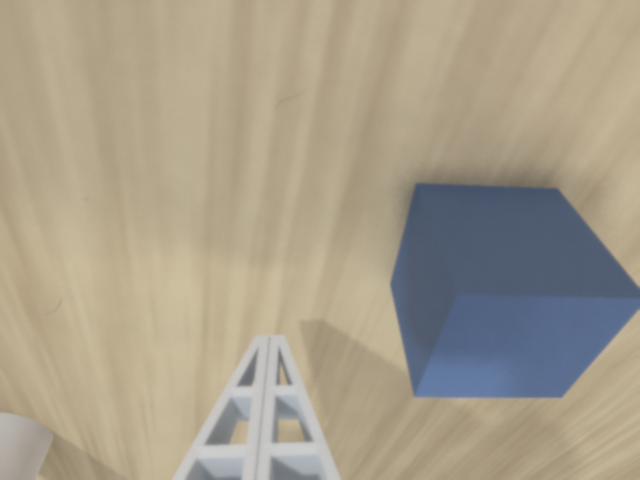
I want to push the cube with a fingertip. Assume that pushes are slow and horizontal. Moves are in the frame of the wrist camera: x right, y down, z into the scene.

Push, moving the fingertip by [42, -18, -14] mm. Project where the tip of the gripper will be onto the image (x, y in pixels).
[466, 269]

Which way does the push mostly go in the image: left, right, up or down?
right

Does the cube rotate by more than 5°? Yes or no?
Yes

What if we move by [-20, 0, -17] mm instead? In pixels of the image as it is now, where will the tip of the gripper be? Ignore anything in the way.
[159, 363]

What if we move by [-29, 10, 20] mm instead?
[177, 361]
